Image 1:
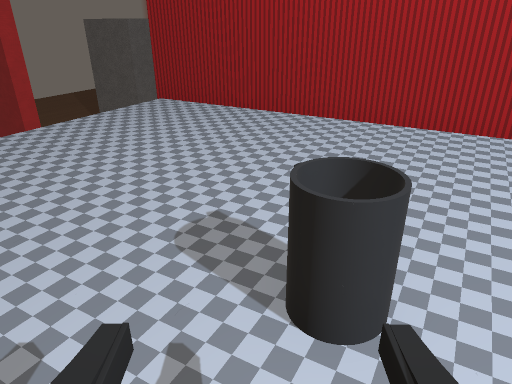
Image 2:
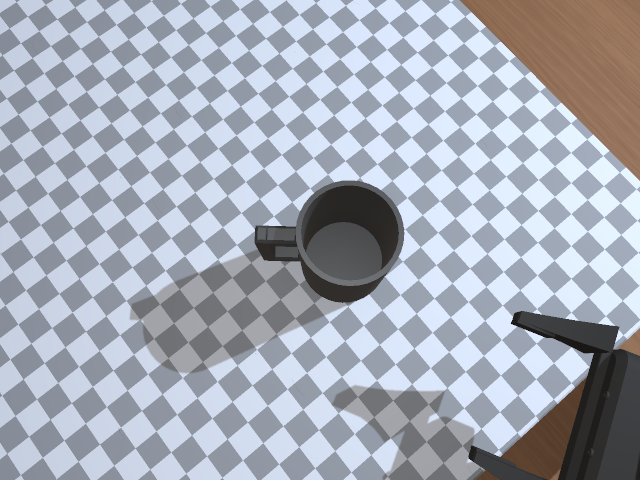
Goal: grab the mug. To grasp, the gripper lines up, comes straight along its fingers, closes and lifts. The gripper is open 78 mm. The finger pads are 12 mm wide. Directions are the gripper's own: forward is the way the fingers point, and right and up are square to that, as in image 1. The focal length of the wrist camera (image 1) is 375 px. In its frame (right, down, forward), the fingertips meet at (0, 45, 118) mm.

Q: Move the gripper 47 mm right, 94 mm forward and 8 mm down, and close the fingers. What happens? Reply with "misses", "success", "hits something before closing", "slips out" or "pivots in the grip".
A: slips out
